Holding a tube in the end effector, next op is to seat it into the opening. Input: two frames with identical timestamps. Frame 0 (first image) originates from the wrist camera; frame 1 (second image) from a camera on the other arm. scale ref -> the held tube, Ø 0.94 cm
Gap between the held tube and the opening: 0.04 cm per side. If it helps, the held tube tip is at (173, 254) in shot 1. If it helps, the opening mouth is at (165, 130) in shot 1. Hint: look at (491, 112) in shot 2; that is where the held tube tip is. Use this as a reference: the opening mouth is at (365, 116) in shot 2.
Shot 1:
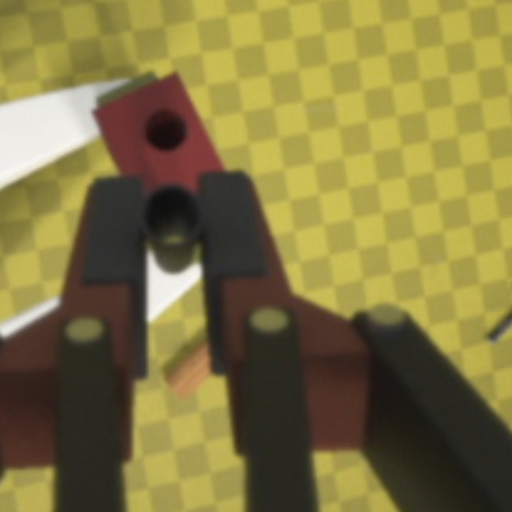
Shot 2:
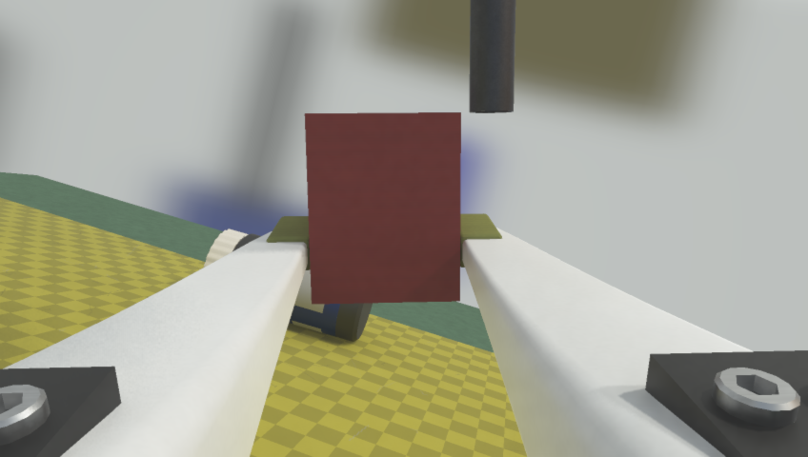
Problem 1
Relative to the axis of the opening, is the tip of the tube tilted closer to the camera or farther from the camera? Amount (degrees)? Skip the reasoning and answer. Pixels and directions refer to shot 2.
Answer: 0 degrees
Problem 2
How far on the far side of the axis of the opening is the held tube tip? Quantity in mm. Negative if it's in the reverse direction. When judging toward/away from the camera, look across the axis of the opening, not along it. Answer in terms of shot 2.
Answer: -8.9
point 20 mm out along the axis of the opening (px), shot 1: (164, 109)
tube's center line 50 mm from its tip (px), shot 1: (172, 231)
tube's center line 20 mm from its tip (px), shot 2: (492, 13)
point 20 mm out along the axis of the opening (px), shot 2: (363, 25)
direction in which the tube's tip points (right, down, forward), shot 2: [0.01, 0.99, 0.15]
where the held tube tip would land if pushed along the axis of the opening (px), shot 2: (491, 112)
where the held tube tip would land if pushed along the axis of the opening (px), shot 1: (173, 254)
